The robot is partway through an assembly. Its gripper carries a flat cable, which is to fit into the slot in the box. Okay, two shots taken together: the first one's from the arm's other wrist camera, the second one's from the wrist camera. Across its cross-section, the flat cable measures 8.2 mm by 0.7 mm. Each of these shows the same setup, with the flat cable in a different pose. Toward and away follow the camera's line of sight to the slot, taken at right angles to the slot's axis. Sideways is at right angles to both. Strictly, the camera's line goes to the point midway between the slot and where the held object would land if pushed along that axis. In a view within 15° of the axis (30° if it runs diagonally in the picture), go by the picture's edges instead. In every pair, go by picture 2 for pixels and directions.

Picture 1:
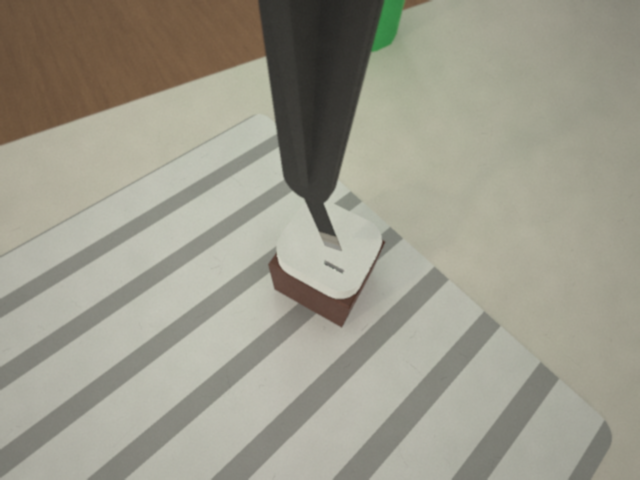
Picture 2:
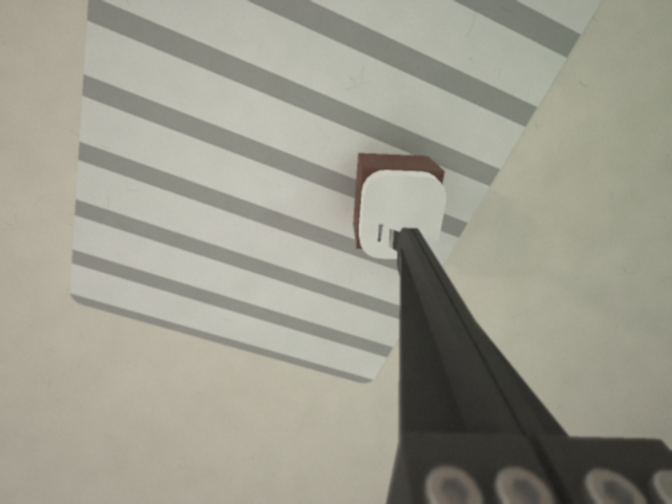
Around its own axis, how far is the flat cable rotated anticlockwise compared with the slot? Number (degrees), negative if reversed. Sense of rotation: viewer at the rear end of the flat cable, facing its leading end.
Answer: 0
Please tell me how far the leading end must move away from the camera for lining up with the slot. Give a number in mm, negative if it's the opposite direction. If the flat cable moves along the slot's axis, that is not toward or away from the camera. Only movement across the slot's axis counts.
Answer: +1
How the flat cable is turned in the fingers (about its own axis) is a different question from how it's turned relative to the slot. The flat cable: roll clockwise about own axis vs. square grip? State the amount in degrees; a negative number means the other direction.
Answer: 0
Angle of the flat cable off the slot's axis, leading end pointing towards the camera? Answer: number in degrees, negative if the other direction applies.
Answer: -19
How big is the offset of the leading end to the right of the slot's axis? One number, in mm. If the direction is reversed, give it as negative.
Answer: +4
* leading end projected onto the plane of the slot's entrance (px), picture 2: (386, 228)

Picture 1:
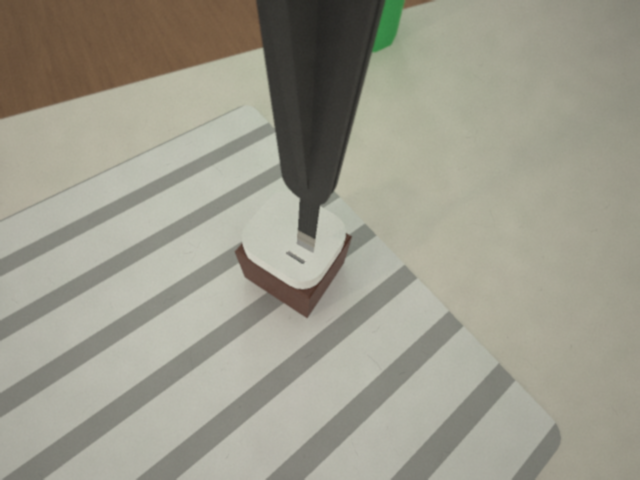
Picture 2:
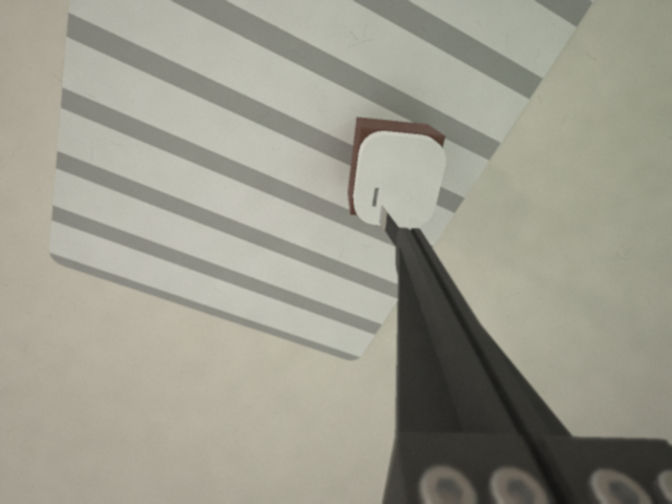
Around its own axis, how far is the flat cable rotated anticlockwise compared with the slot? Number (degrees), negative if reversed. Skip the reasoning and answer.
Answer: +2
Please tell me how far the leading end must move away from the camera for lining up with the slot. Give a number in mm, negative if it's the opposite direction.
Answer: -4
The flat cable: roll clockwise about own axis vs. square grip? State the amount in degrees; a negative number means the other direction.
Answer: +1
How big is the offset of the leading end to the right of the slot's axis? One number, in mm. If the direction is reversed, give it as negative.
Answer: 0
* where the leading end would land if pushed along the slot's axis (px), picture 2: (378, 205)

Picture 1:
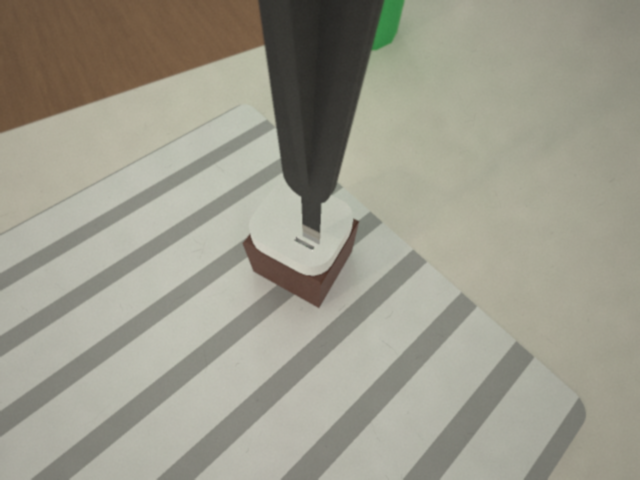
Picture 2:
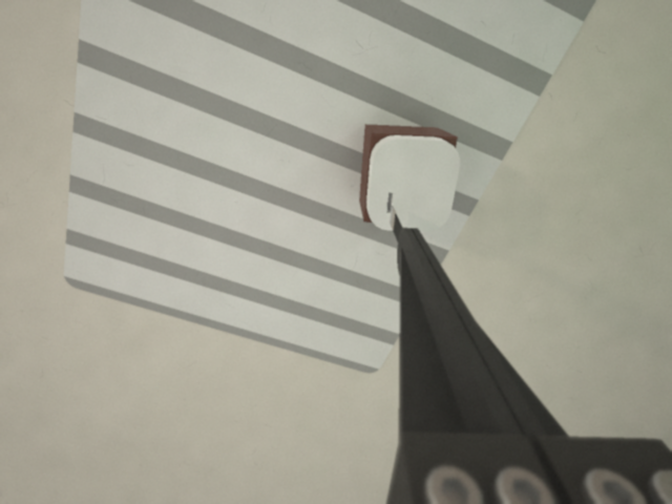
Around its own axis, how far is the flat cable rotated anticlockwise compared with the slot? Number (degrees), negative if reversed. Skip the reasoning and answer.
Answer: 0
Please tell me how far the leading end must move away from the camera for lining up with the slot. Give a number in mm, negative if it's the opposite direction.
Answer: -3
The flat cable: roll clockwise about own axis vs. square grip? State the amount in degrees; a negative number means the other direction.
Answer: 0
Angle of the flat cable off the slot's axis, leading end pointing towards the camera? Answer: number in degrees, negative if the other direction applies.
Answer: 0
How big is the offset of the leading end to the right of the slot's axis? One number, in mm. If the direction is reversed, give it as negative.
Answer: -2
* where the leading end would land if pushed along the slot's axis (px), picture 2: (389, 209)
